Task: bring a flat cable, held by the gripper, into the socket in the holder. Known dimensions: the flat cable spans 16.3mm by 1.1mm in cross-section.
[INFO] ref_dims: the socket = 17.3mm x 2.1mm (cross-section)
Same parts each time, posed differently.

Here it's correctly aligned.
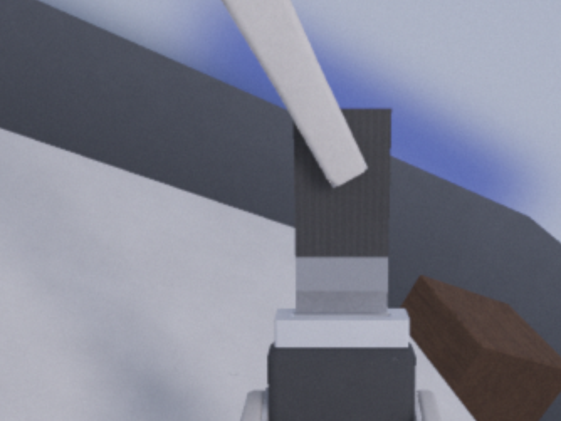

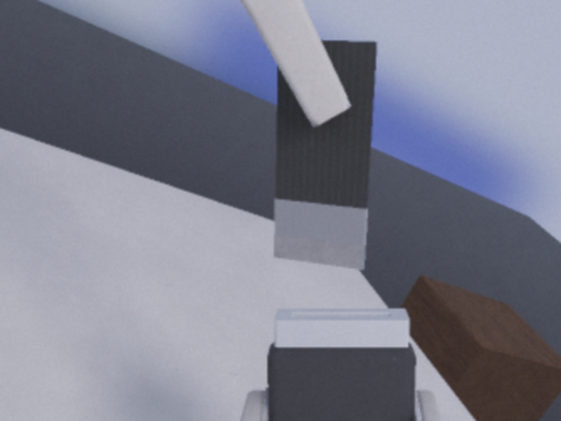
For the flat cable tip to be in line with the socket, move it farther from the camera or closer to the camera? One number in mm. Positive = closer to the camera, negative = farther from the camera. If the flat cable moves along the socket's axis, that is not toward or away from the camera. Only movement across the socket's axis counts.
-4.9
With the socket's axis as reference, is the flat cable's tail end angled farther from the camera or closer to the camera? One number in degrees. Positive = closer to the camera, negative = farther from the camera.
3.2
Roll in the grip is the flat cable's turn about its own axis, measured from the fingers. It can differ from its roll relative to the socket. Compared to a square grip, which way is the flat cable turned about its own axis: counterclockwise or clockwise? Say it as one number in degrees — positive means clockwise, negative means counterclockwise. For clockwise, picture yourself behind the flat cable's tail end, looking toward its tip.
22.9
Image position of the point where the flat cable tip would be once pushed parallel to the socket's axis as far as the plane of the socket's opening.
(318, 321)
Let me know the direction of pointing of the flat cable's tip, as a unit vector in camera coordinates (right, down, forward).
[-0.04, 0.93, 0.37]

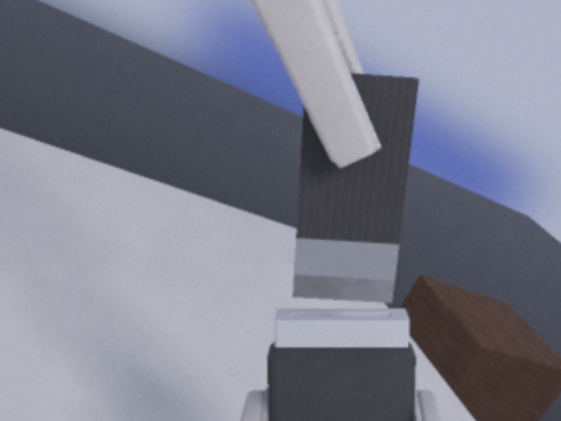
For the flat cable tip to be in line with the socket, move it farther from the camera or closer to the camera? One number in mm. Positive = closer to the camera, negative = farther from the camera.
-11.1
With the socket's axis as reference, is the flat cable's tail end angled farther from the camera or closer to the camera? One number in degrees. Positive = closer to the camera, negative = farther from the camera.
9.5
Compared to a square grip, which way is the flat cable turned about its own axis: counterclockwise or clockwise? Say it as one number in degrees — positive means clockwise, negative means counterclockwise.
-15.9
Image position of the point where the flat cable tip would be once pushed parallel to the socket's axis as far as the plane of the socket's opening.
(342, 330)
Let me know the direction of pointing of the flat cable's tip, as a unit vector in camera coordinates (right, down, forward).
[-0.08, 0.88, 0.46]

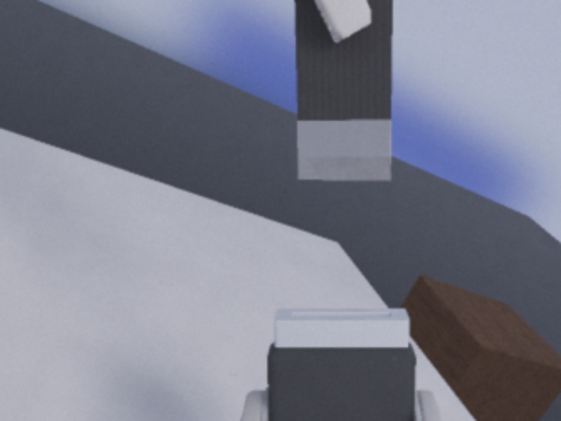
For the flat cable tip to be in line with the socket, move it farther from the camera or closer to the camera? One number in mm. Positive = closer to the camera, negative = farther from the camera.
4.9
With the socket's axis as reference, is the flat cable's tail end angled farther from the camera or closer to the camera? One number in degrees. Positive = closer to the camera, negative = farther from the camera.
1.4
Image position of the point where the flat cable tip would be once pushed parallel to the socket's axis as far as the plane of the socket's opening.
(343, 307)
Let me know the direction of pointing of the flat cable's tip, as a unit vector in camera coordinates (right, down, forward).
[0.01, 0.94, 0.33]

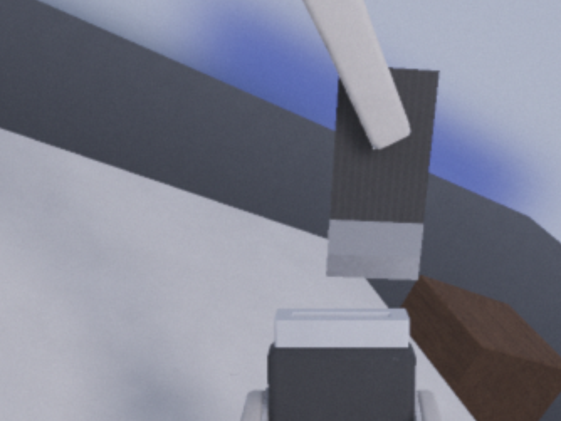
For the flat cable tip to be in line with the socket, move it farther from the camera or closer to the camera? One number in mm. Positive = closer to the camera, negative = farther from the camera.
0.5
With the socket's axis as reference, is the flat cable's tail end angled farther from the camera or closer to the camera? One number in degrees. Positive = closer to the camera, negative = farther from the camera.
3.4
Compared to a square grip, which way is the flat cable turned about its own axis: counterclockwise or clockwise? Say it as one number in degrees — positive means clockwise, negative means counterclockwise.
-5.2
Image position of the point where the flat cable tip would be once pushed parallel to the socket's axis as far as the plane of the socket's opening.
(371, 313)
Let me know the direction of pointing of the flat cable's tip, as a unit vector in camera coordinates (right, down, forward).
[-0.06, 0.93, 0.37]

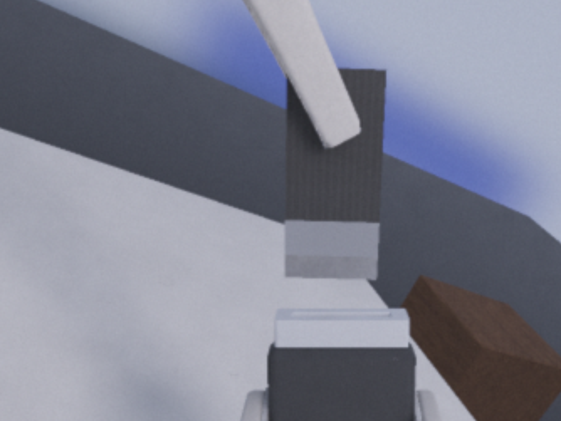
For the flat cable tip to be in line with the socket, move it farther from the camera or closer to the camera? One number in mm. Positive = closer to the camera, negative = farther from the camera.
0.2
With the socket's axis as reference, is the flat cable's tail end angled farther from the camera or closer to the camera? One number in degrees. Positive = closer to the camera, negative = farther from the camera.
-0.1
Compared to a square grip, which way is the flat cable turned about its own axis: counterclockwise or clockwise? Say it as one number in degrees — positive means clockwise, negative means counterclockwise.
4.6
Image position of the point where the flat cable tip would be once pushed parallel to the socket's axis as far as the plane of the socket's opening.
(330, 313)
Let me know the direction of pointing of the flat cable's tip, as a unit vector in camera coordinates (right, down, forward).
[-0.03, 0.95, 0.31]

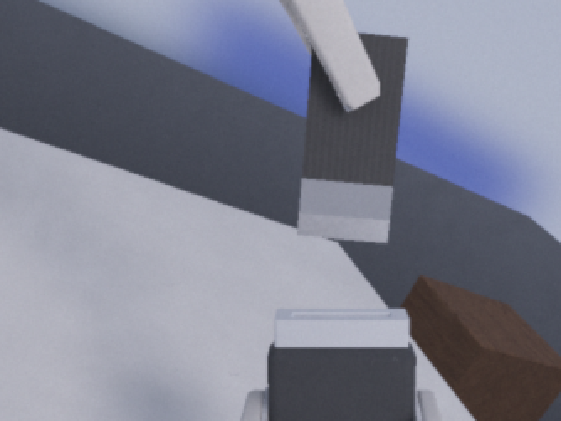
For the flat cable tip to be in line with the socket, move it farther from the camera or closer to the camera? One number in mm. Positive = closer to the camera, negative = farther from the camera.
5.5
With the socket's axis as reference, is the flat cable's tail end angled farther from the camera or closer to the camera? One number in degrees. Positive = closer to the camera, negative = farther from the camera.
-3.1
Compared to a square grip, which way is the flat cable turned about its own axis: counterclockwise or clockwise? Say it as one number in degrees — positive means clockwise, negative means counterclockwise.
4.6
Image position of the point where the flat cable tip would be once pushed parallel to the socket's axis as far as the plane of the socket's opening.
(342, 306)
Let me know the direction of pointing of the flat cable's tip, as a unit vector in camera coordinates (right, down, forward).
[-0.09, 0.96, 0.26]

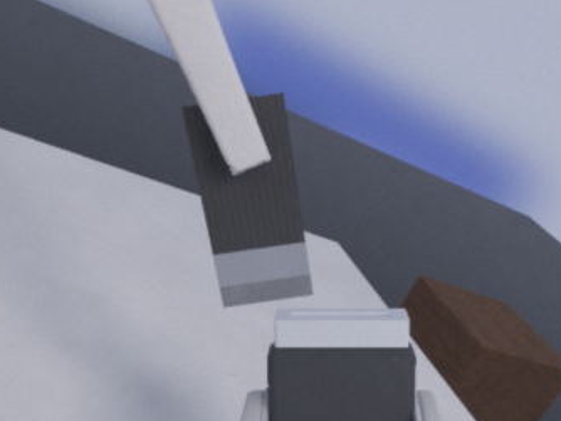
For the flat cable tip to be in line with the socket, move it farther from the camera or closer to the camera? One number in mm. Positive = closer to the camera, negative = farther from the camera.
1.6
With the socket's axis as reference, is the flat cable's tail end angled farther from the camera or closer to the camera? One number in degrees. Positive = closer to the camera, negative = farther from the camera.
9.8
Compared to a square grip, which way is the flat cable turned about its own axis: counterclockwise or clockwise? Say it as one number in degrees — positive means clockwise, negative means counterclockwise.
2.1
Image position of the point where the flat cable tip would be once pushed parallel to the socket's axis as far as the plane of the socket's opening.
(268, 312)
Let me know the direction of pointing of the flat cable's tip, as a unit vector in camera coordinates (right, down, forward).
[0.13, 0.87, 0.47]
